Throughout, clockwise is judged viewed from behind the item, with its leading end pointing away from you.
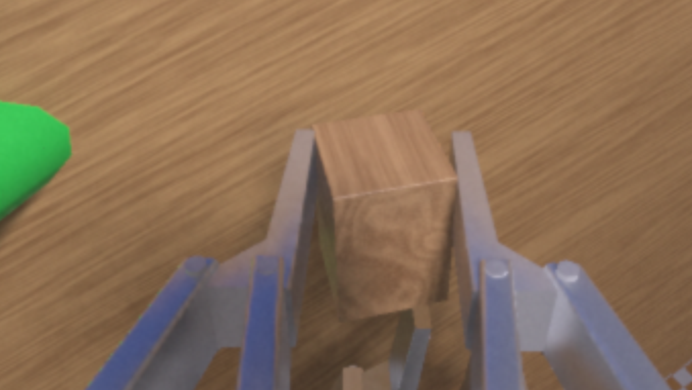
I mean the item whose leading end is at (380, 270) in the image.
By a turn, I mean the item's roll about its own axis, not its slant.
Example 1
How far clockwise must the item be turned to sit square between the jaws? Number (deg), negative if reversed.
15
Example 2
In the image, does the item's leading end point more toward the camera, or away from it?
away
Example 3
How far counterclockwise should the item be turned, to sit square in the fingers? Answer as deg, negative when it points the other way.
-15
